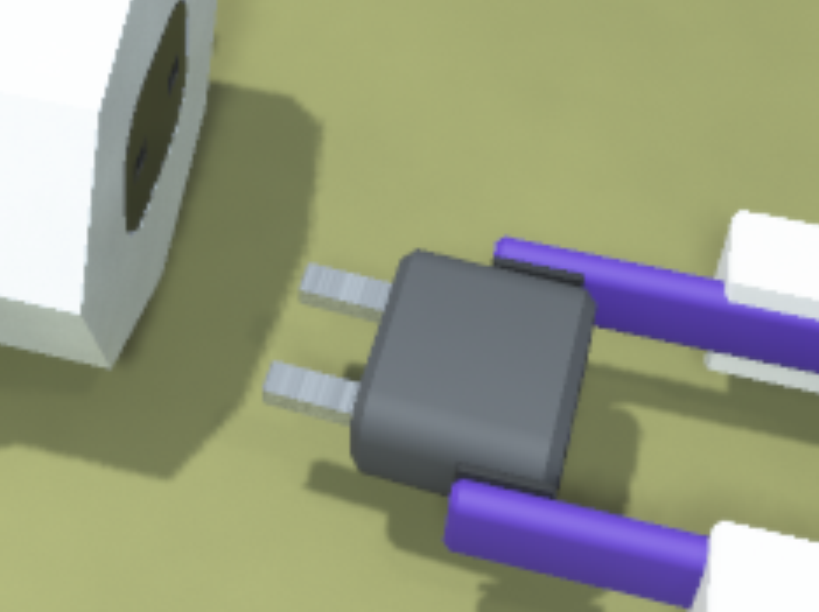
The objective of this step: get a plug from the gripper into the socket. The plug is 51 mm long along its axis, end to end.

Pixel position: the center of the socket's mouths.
(157, 115)
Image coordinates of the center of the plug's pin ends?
(285, 330)
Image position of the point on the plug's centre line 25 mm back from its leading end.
(423, 366)
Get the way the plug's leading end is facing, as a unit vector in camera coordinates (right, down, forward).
[-0.94, -0.18, 0.30]
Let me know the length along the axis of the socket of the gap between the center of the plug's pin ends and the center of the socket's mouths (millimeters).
30
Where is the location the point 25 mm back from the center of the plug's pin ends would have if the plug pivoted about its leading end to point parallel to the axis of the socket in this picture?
(425, 361)
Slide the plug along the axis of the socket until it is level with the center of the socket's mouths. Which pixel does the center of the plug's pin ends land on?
(121, 294)
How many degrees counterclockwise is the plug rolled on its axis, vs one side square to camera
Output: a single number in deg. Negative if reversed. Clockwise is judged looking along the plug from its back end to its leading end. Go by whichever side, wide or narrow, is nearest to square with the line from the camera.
-34
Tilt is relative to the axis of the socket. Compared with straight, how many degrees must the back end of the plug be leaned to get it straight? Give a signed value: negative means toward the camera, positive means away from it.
+4°
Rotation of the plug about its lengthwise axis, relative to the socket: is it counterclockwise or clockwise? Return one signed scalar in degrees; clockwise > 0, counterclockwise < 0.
-2
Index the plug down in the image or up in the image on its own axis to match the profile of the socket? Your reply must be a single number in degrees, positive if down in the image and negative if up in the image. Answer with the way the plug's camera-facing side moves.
-2
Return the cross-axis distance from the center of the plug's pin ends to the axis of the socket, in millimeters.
33
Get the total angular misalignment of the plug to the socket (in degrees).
5
